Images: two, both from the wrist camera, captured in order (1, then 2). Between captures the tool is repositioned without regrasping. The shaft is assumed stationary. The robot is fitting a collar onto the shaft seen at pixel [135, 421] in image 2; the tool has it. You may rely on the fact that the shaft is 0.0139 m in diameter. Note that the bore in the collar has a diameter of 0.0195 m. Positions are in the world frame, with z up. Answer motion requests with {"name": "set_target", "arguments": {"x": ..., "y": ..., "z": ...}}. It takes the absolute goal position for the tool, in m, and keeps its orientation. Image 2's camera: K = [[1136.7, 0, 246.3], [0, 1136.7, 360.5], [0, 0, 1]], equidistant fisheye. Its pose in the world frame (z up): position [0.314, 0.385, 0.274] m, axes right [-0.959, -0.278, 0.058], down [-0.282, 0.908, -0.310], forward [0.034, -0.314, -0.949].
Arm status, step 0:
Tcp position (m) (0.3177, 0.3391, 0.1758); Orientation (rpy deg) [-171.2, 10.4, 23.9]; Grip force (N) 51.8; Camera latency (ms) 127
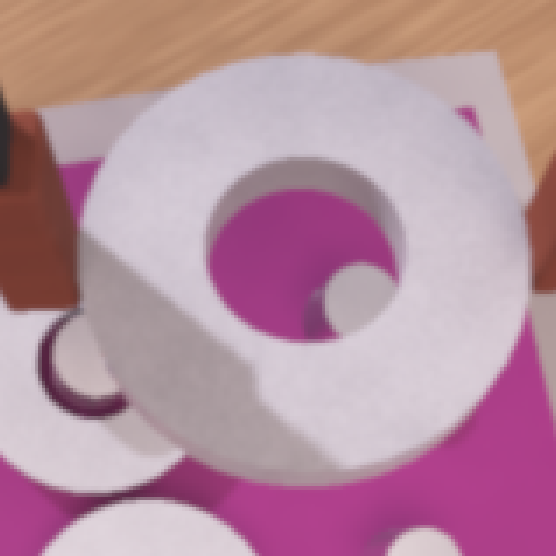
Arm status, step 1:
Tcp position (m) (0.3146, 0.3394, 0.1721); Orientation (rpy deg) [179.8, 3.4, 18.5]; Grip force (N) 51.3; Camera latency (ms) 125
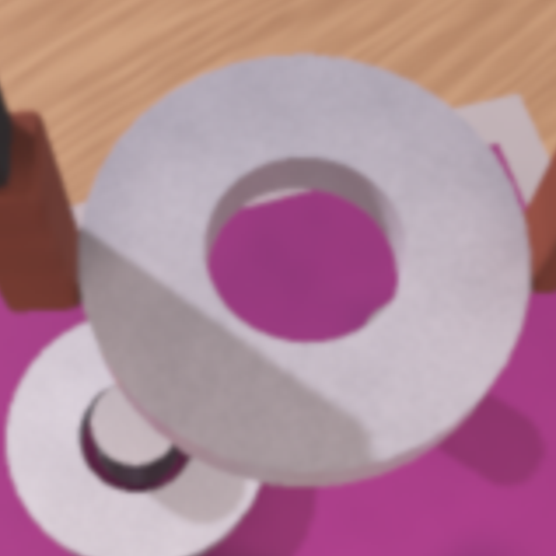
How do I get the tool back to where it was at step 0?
{"name": "set_target", "arguments": {"x": 0.3177, "y": 0.3391, "z": 0.1758}}
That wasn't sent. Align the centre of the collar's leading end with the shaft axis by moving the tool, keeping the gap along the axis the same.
{"name": "set_target", "arguments": {"x": 0.3339, "y": 0.3423, "z": 0.1721}}
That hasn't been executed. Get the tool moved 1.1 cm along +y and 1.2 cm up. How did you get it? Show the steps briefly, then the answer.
Now at (0.3146, 0.3394, 0.1721)
Move by (0.0000, 0.0110, 0.0120)
x: 0.3146 + 0.0000 = 0.3146
y: 0.3394 + 0.0110 = 0.3504
z: 0.1721 + 0.0120 = 0.1841
Final answer: {"name": "set_target", "arguments": {"x": 0.3146, "y": 0.3504, "z": 0.1841}}
